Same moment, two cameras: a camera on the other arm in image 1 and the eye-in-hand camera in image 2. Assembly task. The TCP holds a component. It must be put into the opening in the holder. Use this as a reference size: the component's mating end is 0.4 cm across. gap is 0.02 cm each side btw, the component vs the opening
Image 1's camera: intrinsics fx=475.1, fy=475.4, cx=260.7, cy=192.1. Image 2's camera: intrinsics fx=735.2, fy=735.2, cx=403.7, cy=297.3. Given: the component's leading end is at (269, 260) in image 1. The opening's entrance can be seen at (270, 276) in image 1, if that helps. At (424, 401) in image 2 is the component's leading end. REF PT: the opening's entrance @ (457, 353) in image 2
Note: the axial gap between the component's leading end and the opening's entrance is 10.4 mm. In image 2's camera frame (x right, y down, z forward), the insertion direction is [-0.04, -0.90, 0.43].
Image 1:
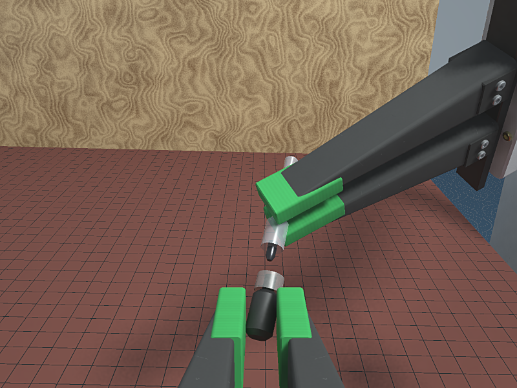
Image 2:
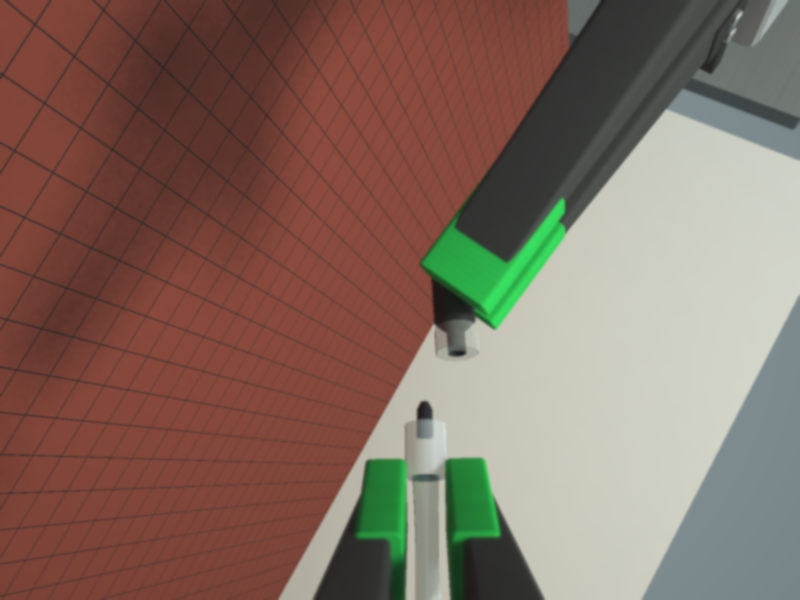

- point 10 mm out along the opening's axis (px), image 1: (276, 252)
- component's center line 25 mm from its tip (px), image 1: (280, 210)
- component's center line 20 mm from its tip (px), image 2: (425, 485)
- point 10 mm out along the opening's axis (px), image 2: (460, 393)
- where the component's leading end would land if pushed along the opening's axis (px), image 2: (422, 361)
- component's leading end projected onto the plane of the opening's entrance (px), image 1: (264, 283)
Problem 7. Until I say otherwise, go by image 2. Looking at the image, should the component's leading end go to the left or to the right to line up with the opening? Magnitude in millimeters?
8.7 mm right
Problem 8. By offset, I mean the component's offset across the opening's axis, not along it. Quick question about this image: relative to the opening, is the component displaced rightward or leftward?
It's displaced leftward.
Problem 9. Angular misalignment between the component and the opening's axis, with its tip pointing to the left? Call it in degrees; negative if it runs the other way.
-2.1
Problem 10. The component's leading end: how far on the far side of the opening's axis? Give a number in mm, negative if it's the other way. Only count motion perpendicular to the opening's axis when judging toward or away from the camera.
4.1
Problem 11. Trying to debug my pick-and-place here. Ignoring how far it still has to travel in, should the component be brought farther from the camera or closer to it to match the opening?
Closer
